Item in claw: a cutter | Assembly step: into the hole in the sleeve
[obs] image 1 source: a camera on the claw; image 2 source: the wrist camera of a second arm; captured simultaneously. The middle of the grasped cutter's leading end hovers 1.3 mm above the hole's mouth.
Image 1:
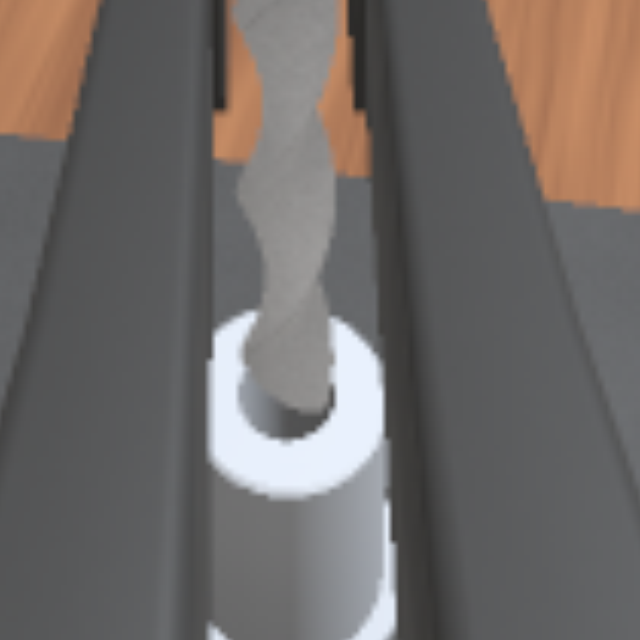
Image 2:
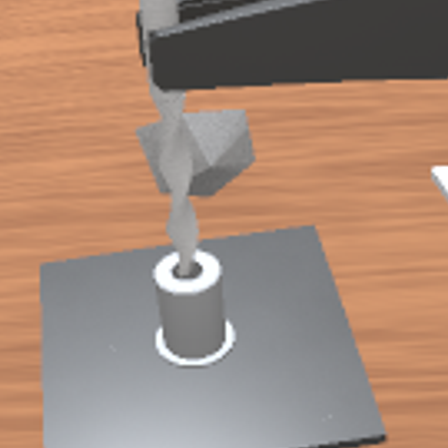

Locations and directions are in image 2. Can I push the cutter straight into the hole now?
Yes. It's lined up and straight, so guide it straight in.
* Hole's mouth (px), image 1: (286, 393)
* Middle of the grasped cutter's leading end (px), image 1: (286, 382)
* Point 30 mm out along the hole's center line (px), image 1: (285, 130)
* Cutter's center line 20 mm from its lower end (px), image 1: (286, 210)
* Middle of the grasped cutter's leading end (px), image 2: (186, 266)
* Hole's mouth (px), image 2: (187, 270)
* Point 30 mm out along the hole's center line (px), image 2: (176, 167)
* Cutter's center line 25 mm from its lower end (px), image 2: (177, 181)
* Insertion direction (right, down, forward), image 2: [0.04, 0.70, 0.71]
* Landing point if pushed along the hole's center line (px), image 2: (186, 270)
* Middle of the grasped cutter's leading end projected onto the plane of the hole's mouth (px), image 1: (286, 392)

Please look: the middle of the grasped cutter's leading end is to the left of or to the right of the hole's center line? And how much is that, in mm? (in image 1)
0 mm
